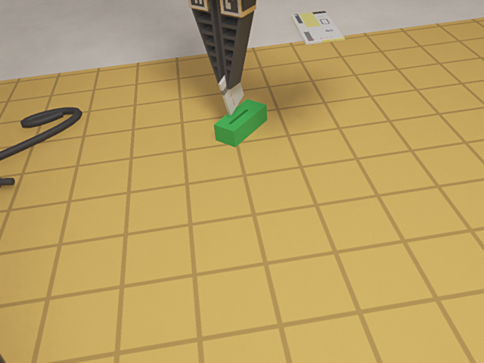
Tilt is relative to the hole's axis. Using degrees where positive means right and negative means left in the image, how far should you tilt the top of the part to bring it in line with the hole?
9°

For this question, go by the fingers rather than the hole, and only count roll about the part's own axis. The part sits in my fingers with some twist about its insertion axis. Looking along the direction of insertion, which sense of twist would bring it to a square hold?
Clockwise

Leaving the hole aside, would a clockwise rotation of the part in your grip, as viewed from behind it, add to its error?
No

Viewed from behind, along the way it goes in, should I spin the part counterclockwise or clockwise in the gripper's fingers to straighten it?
clockwise

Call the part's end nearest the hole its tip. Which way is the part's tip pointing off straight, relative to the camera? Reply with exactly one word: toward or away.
away

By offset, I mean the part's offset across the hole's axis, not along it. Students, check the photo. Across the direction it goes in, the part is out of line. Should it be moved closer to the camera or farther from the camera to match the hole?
Closer

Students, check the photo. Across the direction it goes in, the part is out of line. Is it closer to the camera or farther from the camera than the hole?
Farther

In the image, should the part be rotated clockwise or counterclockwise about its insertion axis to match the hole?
clockwise
